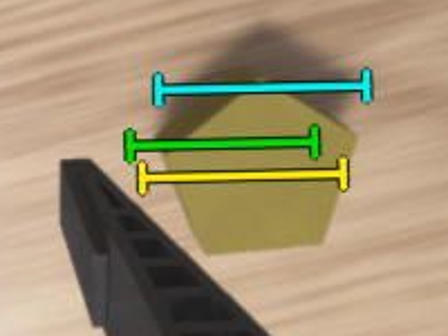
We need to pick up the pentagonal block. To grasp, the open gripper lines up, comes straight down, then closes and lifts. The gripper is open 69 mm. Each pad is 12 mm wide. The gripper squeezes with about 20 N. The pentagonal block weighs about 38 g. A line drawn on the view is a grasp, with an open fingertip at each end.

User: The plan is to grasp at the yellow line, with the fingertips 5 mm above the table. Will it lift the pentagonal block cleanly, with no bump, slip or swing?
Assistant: Yes.
